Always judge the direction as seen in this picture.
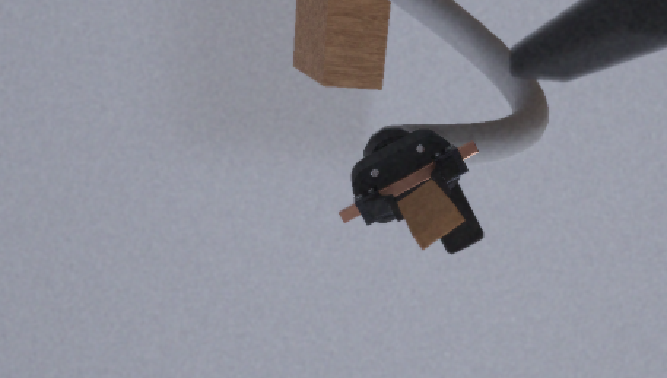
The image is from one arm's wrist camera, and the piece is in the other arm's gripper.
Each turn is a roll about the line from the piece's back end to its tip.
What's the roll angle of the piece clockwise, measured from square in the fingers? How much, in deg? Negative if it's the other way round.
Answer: -7
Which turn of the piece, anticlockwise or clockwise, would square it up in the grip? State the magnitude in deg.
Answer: clockwise, 7°
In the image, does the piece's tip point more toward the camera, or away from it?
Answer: toward
